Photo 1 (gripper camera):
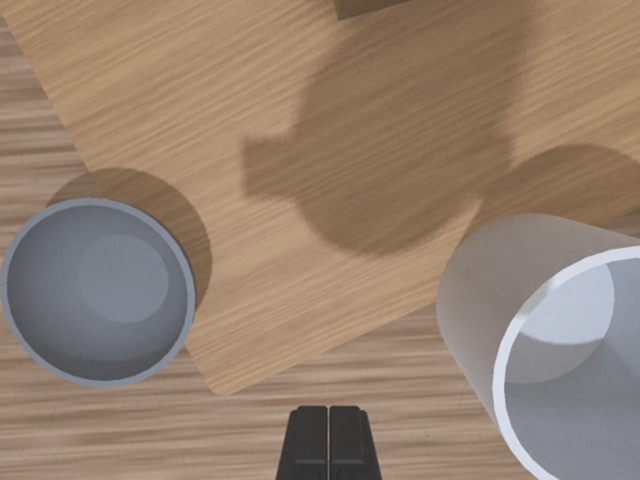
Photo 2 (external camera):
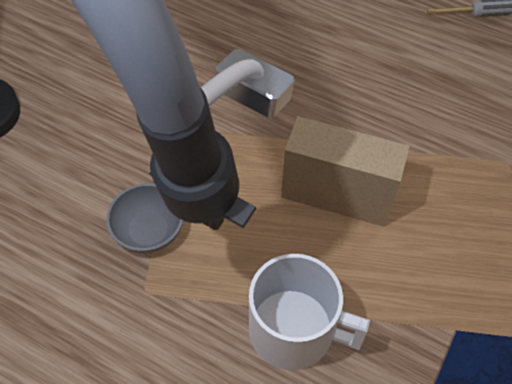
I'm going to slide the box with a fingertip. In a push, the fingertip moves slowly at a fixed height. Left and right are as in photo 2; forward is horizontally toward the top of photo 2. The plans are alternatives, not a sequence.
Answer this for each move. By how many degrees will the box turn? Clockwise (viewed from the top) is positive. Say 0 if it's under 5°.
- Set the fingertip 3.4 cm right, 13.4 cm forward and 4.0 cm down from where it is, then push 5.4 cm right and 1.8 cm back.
0
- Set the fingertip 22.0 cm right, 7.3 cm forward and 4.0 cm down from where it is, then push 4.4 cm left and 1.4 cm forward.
0
